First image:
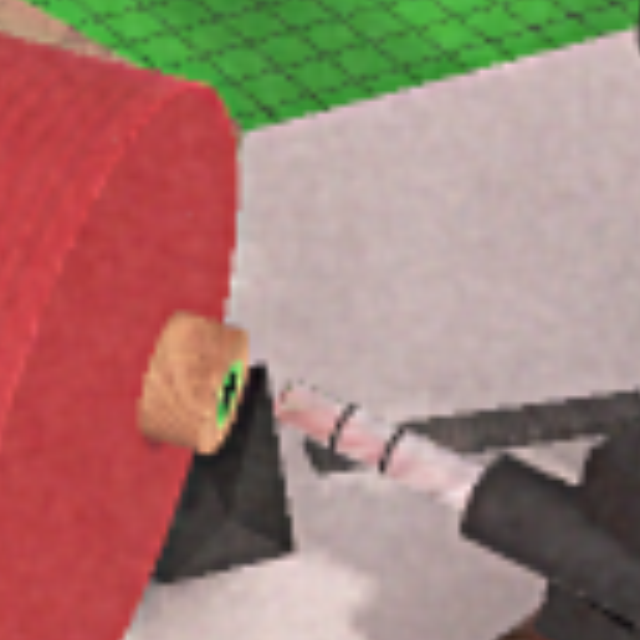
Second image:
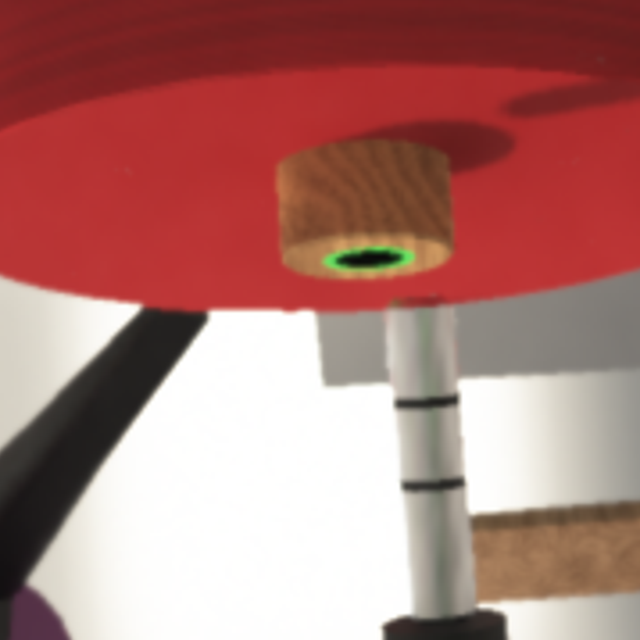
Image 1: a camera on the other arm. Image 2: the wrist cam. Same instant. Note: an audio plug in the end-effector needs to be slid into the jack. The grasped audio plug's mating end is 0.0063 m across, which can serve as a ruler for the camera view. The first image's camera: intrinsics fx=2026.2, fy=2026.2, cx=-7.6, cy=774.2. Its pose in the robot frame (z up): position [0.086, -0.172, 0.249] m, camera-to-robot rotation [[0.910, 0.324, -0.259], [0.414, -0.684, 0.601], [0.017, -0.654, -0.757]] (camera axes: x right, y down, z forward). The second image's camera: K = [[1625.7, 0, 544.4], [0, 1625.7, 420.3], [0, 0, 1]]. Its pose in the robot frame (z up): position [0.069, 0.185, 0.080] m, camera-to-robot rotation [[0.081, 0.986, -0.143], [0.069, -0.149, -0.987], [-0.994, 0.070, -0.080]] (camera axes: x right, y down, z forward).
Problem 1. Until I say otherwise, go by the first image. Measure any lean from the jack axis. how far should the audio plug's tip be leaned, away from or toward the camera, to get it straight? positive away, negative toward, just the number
-10°
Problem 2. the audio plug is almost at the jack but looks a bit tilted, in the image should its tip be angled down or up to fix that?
its tip should be angled down.
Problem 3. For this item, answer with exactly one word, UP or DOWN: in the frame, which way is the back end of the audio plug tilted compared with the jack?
DOWN
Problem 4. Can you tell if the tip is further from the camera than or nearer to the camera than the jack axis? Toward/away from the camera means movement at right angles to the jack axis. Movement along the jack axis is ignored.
Further
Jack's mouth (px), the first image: (228, 393)
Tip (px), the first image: (285, 398)
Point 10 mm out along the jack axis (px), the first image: (301, 414)
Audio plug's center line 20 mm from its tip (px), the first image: (415, 462)
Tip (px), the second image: (418, 297)
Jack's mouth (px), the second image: (369, 258)
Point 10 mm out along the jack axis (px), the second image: (376, 361)
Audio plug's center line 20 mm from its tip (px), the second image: (435, 514)
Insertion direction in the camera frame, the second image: [-0.08, -0.99, 0.14]
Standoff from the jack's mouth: 5.7 mm
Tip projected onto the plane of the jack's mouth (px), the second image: (413, 235)
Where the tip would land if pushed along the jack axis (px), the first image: (244, 387)
